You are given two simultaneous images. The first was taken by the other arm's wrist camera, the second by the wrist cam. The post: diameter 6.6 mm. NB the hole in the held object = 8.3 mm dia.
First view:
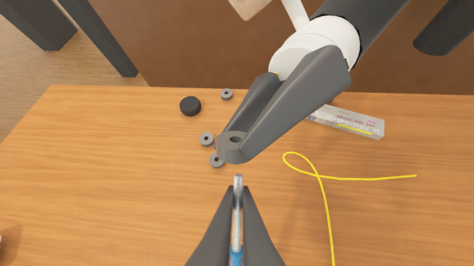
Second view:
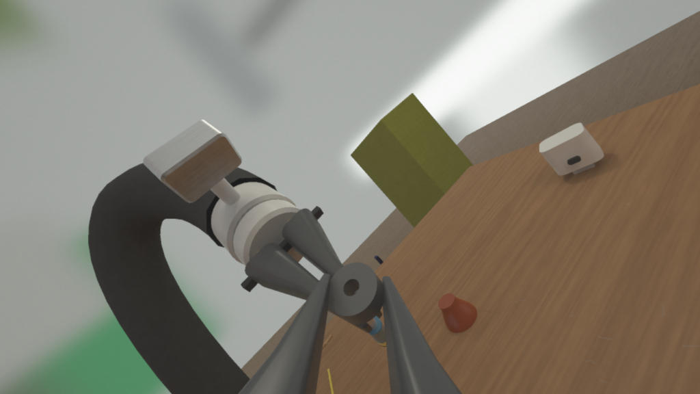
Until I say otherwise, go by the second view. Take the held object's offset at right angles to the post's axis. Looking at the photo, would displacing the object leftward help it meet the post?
Yes
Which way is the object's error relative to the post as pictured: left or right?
Right
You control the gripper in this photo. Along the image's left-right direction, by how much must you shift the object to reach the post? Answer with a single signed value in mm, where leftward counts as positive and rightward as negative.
+4.7 mm
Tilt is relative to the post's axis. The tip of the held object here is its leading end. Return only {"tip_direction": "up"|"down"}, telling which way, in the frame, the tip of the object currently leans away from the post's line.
{"tip_direction": "down"}
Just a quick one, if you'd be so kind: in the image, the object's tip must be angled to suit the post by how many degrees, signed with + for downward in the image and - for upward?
-8.7°
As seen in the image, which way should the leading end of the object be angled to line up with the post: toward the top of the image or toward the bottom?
top
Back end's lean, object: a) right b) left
b
